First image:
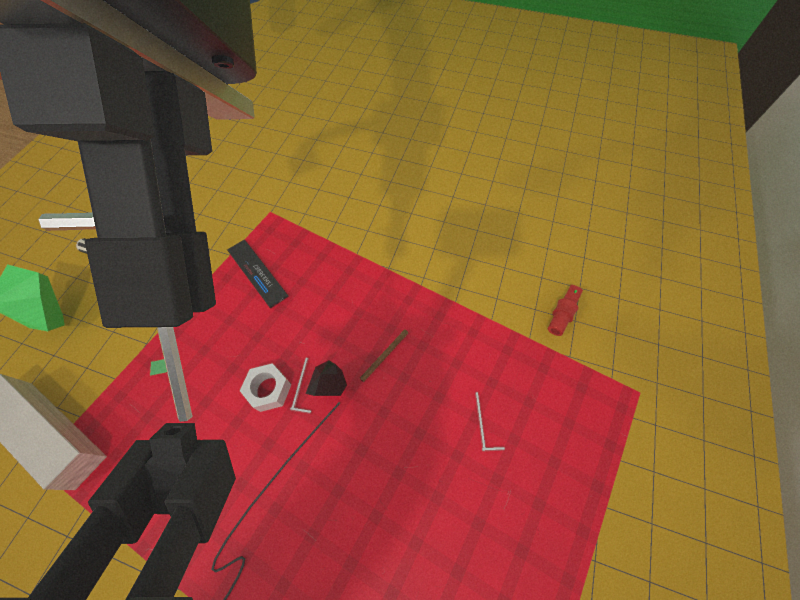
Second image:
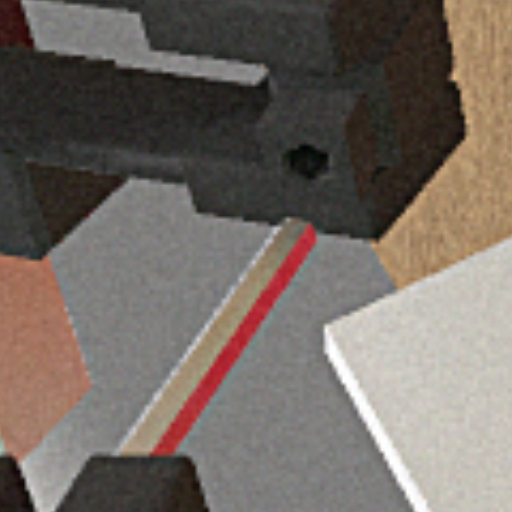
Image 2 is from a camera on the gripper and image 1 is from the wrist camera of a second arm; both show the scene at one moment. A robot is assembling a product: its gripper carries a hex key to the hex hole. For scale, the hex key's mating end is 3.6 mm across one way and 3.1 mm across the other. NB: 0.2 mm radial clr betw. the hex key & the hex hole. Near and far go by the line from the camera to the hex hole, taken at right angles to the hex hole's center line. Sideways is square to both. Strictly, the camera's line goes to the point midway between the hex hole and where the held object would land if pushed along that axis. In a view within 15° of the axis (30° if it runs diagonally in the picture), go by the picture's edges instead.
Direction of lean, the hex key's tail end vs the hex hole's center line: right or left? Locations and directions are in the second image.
Left
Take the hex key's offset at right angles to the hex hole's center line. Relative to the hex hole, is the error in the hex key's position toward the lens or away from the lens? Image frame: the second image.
Away from the lens
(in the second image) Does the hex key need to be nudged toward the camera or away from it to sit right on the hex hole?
Toward it
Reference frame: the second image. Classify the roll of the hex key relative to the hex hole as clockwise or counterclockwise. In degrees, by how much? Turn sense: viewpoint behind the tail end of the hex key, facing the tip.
Can't tell exactly from this view: probably between 1 degree clockwise and 28 degrees counterclockwise. I'd look again from closer, or from another side.
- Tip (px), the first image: x=185, y=418
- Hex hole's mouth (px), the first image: x=172, y=430
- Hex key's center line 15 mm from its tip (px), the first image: x=174, y=369
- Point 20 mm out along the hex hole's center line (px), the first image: x=161, y=362
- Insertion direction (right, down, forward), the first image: [0.00, 0.97, 0.25]
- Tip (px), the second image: x=298, y=231
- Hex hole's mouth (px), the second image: x=307, y=164
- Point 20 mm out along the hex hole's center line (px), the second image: x=207, y=334
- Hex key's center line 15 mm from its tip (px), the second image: x=207, y=362
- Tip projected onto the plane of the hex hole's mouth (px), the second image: x=315, y=202
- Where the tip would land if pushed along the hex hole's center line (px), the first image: x=187, y=430
